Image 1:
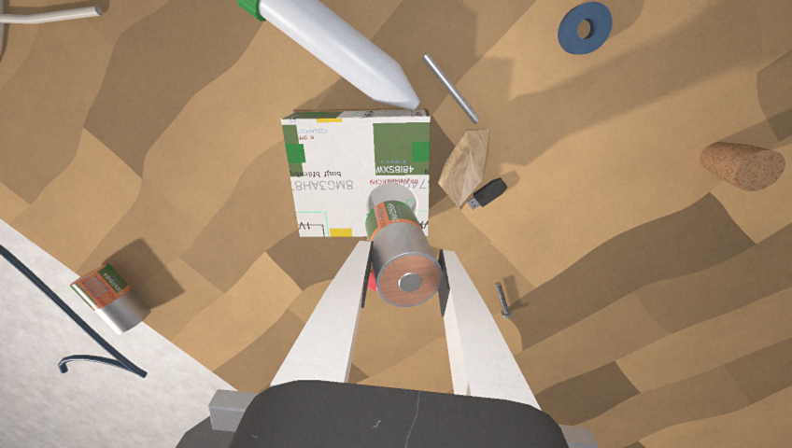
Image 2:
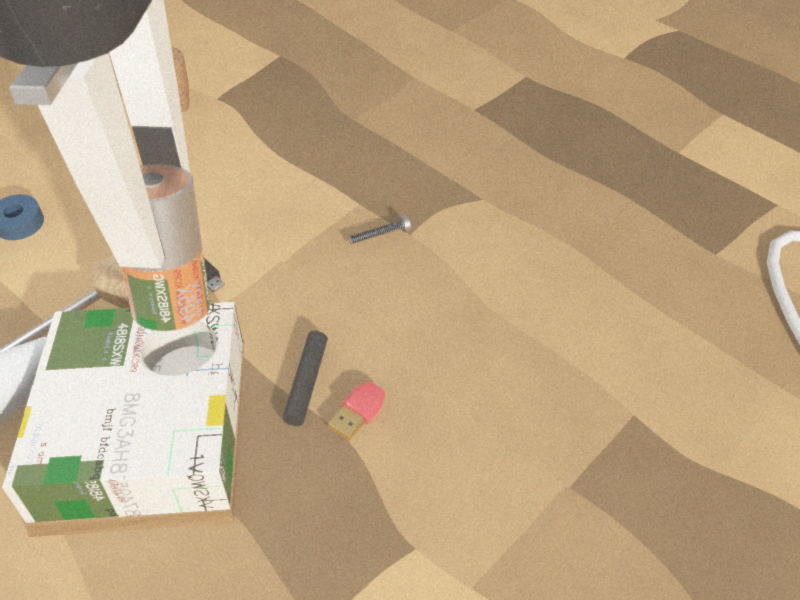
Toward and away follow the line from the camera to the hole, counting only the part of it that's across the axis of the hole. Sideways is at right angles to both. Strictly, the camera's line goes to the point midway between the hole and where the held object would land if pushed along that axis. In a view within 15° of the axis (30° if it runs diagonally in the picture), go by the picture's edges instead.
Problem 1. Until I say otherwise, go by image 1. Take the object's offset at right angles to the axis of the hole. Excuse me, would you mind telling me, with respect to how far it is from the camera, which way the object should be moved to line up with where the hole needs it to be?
Nearer the camera
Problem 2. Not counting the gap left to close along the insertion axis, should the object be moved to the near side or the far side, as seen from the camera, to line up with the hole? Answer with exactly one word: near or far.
near
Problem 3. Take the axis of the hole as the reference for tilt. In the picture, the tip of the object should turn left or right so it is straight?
right
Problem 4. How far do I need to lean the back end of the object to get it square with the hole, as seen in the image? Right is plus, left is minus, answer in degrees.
-11°
